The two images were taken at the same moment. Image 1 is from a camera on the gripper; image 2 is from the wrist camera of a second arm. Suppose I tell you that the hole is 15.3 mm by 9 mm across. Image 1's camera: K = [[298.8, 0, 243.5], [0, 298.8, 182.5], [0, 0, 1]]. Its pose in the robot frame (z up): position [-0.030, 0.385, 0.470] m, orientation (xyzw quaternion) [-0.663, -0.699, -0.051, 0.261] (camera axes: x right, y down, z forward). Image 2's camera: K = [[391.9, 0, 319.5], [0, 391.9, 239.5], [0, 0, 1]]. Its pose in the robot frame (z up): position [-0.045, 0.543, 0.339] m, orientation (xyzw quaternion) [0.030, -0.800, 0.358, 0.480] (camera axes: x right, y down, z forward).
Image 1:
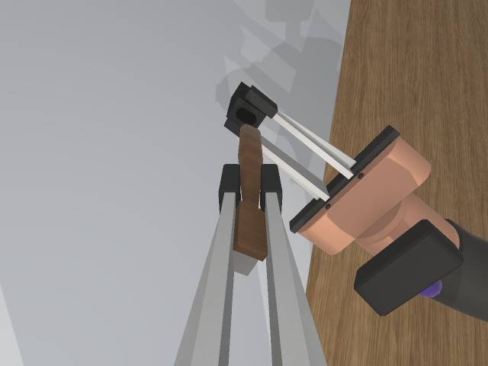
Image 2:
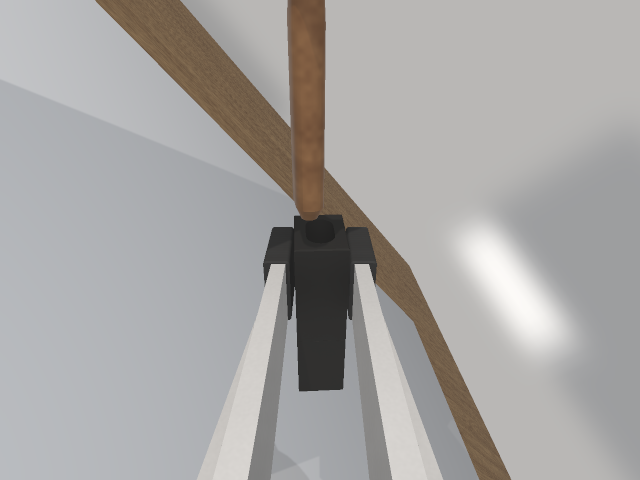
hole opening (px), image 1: (246, 116)
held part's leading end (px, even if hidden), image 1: (250, 129)
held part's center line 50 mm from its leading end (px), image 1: (250, 160)
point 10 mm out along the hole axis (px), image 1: (246, 120)
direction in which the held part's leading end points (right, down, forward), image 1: [0.02, -0.47, 0.88]
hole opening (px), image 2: (319, 230)
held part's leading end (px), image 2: (308, 213)
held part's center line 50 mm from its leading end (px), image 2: (305, 13)
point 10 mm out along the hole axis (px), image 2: (320, 201)
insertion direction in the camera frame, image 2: [0.00, 0.86, 0.51]
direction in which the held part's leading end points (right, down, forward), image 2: [0.00, 0.86, 0.51]
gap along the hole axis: 9 mm
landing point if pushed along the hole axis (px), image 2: (308, 241)
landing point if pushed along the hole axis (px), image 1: (250, 125)

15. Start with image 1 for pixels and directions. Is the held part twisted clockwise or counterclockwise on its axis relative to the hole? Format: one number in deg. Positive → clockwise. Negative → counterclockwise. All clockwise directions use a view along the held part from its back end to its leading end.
-7

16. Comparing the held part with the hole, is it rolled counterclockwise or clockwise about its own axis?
counterclockwise

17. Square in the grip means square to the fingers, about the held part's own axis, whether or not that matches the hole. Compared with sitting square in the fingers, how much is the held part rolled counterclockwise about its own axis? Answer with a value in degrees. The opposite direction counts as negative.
-27

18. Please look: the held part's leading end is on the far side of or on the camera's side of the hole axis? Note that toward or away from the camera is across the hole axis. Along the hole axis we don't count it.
far side

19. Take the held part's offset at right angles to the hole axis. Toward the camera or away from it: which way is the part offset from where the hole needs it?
Away

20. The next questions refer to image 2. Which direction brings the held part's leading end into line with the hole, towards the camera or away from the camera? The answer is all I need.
away

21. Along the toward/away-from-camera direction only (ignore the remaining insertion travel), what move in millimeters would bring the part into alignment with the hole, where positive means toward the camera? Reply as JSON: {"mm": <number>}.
{"mm": -6}
